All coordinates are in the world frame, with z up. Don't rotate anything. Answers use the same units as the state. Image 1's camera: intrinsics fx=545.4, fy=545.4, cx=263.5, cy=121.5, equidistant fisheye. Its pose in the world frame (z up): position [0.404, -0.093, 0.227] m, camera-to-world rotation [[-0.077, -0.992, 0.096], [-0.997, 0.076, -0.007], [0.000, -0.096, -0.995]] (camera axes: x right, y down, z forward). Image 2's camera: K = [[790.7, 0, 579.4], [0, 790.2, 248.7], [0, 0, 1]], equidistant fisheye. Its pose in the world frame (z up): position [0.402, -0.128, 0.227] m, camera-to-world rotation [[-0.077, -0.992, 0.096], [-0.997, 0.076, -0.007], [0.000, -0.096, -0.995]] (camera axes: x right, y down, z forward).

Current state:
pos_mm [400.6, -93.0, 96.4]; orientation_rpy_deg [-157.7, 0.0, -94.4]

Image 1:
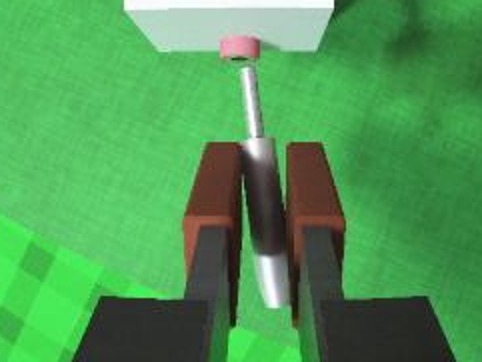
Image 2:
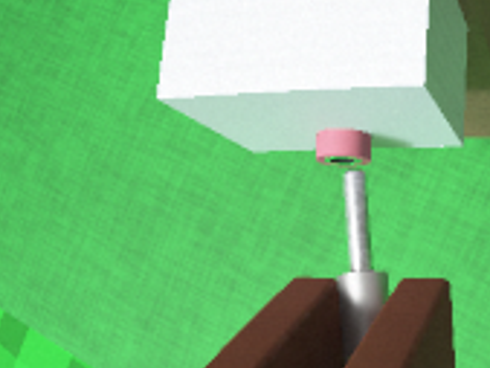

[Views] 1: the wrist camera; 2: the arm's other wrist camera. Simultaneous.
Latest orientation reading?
[-157.7, 0.0, -94.4]
